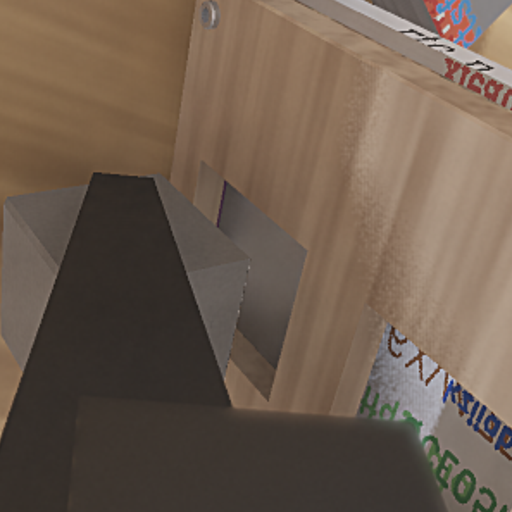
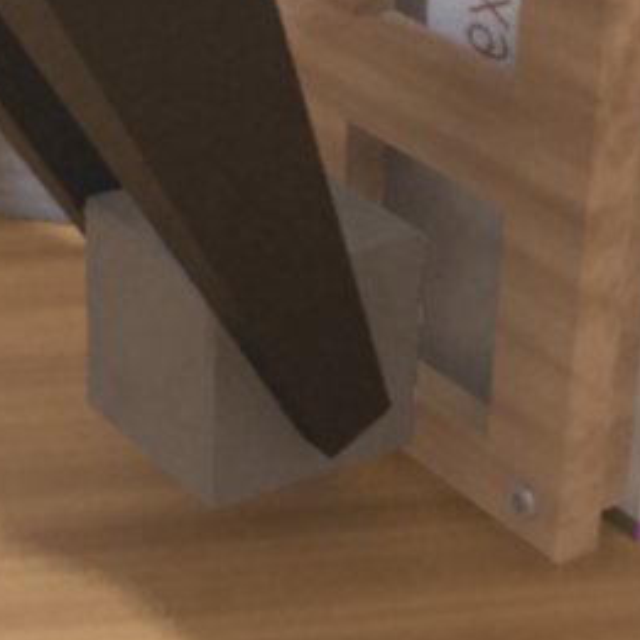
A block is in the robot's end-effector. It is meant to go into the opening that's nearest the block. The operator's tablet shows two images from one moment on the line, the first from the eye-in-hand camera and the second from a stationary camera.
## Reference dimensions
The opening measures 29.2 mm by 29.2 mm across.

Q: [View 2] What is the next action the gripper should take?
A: It's lined up and straight, so guide it straight in.
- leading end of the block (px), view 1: x=193, y=282
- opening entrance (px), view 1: x=233, y=278
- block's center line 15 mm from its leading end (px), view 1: x=109, y=301
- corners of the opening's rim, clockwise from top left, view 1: x=200, y=158, x=307, y=250, x=268, y=402, x=177, y=299
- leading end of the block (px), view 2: x=354, y=293
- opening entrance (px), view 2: x=416, y=280
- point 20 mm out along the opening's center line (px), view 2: x=269, y=322
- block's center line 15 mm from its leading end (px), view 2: x=242, y=324
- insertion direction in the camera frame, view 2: [0.83, -0.23, 0.50]
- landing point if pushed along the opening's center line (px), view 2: x=410, y=277
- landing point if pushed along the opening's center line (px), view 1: x=234, y=272
